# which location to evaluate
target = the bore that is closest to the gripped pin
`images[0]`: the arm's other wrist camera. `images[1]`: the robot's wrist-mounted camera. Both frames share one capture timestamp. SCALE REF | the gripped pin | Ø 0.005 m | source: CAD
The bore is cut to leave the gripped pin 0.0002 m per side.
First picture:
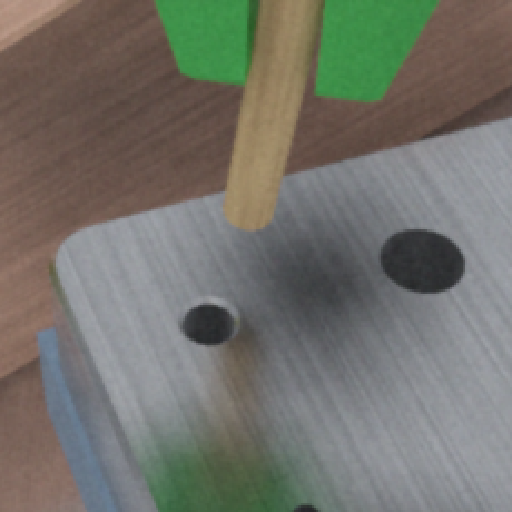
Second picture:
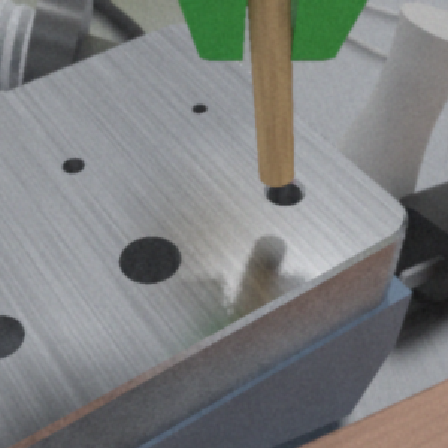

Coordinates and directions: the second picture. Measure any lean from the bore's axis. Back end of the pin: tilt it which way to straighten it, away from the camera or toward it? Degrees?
Toward the camera, 4°

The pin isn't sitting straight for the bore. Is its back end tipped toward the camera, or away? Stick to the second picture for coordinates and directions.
Away

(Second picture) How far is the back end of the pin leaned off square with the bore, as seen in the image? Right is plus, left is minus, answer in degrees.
-5°

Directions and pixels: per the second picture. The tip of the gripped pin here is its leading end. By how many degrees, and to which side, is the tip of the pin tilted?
5° to the right

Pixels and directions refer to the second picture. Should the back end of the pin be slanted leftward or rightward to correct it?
It should be slanted rightward.

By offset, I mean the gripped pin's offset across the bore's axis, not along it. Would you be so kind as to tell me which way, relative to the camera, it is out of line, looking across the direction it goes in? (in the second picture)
Toward the camera

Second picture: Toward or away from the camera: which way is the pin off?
Toward the camera

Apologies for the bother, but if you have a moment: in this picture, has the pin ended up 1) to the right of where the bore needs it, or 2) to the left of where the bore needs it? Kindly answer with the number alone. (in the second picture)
2

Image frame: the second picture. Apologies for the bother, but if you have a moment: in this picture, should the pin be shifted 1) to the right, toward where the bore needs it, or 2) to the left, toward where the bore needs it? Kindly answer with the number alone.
1

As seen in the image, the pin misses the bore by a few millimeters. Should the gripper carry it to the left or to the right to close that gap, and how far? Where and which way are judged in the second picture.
To the right, 1.3 mm
